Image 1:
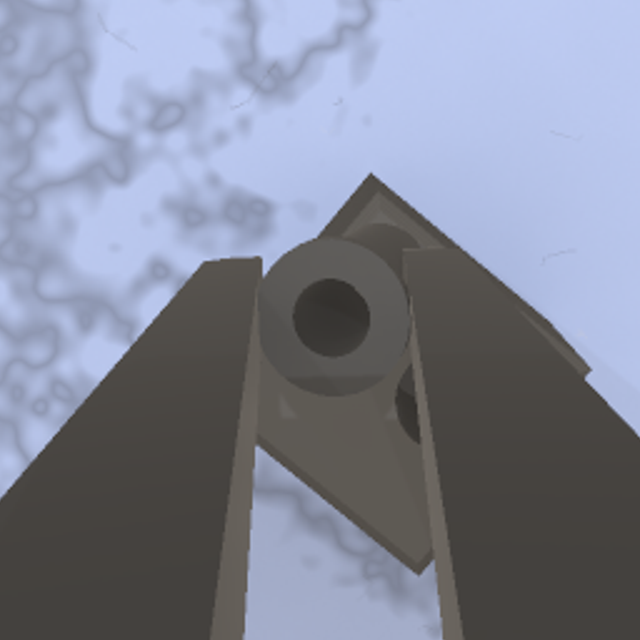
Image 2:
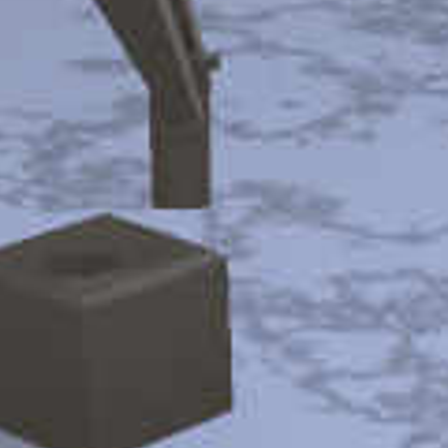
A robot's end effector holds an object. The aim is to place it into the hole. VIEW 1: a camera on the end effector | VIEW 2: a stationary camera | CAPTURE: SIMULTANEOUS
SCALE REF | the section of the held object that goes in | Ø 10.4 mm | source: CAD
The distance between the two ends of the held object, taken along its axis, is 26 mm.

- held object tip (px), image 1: [380, 270]
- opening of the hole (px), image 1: [447, 400]
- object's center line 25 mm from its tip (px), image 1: [334, 314]
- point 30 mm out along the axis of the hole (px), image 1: [477, 483]
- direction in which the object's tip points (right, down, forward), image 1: [0.17, -0.05, 0.98]
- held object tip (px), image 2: [181, 205]
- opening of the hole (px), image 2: [81, 264]
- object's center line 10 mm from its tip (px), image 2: [180, 149]
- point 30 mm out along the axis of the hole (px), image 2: [72, 101]
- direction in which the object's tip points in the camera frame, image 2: [-0.02, 0.99, 0.16]
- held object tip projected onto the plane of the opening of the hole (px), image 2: [183, 249]
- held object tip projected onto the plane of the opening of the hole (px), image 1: [377, 259]

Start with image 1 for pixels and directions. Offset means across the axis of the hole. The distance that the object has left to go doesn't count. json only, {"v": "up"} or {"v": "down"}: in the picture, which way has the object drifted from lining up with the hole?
{"v": "up"}

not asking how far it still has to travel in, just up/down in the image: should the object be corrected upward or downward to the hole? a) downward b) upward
a

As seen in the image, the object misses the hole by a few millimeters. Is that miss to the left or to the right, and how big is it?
To the left, 8.2 mm

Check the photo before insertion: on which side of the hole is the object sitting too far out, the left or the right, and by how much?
The left, 8.2 mm

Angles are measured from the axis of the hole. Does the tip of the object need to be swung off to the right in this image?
No.

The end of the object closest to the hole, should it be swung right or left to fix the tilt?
It should be swung left.

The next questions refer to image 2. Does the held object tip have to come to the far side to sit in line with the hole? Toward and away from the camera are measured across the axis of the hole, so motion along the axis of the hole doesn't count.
no

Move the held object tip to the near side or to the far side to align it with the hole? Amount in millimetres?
near side, 5.3 mm
